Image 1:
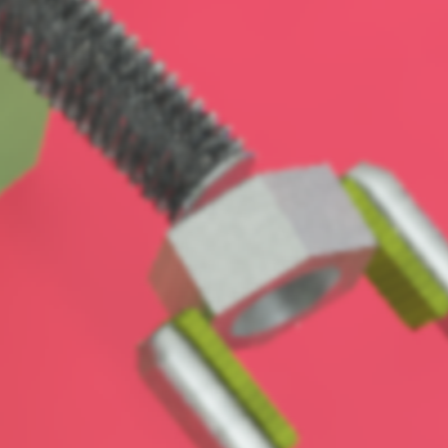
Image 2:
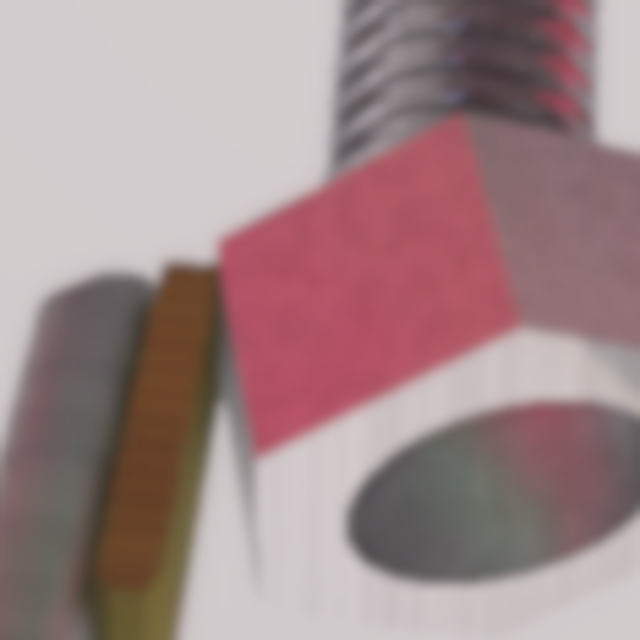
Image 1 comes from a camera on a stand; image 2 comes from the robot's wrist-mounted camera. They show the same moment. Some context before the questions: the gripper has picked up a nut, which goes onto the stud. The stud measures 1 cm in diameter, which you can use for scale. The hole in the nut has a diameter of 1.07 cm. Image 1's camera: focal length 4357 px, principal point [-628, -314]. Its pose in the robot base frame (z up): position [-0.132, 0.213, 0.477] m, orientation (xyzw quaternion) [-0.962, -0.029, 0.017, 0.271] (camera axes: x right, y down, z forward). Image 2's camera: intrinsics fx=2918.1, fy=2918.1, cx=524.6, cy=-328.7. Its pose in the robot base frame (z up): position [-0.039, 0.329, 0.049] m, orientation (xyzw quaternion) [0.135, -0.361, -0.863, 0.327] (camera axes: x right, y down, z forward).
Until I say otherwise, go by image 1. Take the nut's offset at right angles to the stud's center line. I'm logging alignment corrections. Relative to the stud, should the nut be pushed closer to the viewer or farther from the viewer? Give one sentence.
It should be pushed closer to the viewer.
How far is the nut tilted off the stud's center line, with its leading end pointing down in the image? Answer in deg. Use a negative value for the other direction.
-14
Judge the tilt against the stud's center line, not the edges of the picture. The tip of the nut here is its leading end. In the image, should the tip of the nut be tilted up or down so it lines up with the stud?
down
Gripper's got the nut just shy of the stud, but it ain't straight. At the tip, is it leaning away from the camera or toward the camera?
Away
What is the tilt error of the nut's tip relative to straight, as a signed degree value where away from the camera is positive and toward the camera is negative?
+5°
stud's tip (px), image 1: [218, 193]
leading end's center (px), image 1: [234, 218]
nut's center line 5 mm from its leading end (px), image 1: [264, 267]
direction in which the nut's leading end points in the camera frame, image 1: [-0.42, -0.78, 0.47]
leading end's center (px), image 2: [452, 275]
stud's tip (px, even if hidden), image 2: [457, 243]
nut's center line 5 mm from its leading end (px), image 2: [484, 401]
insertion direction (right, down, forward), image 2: [0.03, -0.70, 0.71]
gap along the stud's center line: 2.2 mm
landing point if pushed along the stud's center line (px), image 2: [455, 220]
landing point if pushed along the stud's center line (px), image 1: [216, 200]
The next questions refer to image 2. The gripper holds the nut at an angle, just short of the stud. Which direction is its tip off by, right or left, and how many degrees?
Left, 15 degrees
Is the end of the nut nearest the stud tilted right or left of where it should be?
left
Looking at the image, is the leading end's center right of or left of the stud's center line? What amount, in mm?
0.1 mm left
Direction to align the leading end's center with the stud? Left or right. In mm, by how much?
0.1 mm right
